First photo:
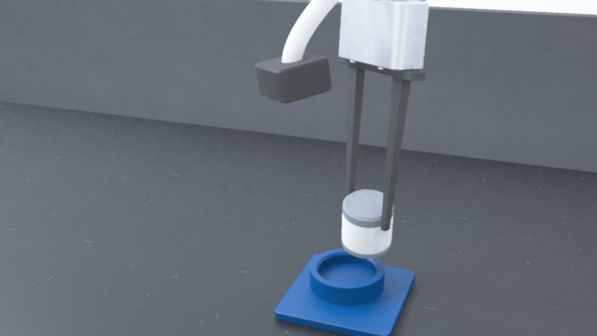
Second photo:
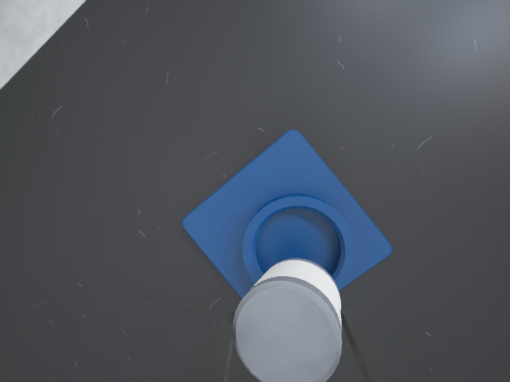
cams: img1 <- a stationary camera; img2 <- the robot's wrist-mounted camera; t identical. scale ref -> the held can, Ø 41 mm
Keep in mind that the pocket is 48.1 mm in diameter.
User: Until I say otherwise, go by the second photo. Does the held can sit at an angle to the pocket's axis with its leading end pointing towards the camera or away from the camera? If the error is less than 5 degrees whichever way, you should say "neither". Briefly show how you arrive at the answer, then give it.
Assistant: Leading end at [298, 297]
30 mm back along its center line: [289, 323]
If it were straight, that would be at [302, 331]
The difference has a component of 8.4 px towards the camera
At about 2.36 px/mm, that's 8.4 / 2.36 = 3.6 mm
Its tail end leans asin(3.6 / 30) = 7° that way, so its leading end points away from the camera
=> Away

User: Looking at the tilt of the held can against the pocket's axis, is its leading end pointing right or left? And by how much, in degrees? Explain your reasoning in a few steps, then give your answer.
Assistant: Leading end at [298, 297]
30 mm back along its center line: [289, 323]
If it were straight, that would be at [302, 331]
The difference has a component of 12.0 px left
At about 2.47 px/mm, that's 12.0 / 2.47 = 4.9 mm
Its tail end leans asin(4.9 / 30) = 9° that way, so its leading end points right
=> Right, 9 degrees

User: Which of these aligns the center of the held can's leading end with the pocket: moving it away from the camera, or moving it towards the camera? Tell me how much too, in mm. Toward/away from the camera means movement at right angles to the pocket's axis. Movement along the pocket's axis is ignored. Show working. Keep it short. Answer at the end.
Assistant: The second photo: leading end at [298, 297], pocket at [297, 251]
The first photo: leading end at [366, 243], pocket at [347, 267]
Let g be the gap along the axis, d the offset away from the second photo's camera, and s the offset to the right in the second photo
s ≈ -2.6 mm
In the second photo it looks 22.8 mm out along the axis: 0.3 g + 0.95 d + 0.02 s = 22.8
In the first photo it looks 19.9 mm out along the axis: 0.85 g + 0.34 d + 0.4 s = 19.9
Solving: g = 17.2 mm, d = 18.6 mm
=> Towards, 18.6 mm

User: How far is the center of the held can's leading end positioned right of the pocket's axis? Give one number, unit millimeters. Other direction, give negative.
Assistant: -2.6
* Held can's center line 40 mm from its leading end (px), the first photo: [368, 206]
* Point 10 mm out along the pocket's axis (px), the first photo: [347, 257]
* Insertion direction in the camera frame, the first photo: [0.02, 0.92, 0.40]
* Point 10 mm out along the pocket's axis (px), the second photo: [298, 257]
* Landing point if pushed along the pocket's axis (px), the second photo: [297, 283]
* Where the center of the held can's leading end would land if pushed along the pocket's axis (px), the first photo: [365, 261]
